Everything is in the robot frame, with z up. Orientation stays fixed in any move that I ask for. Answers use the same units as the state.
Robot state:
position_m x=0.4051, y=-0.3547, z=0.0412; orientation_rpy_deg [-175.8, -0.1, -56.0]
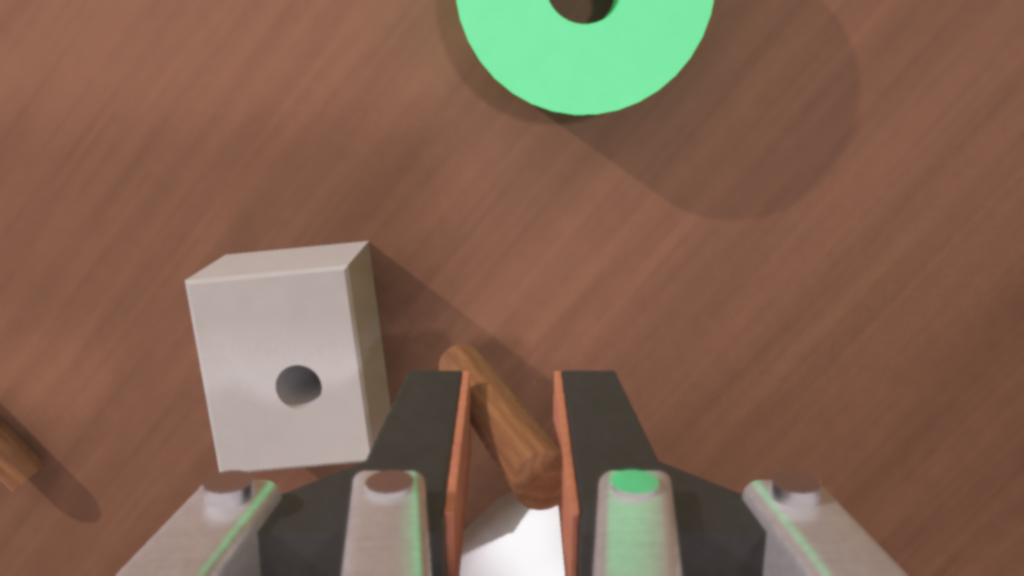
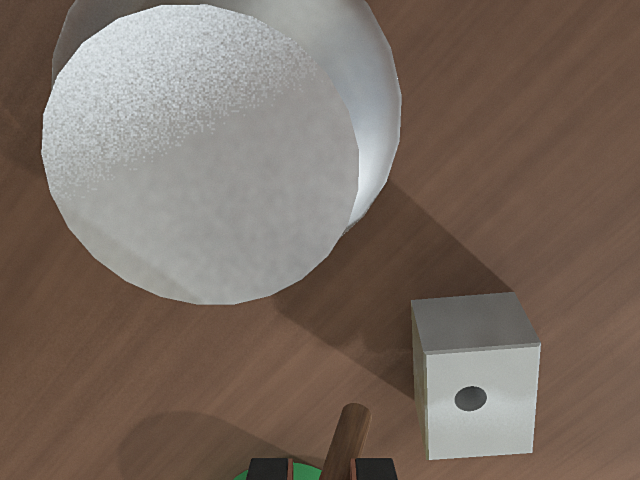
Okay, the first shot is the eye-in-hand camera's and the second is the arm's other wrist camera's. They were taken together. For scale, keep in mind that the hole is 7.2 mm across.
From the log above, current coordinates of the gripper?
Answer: x=0.4051, y=-0.3547, z=0.0412
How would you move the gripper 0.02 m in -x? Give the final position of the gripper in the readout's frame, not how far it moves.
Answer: x=0.3851, y=-0.3547, z=0.0412
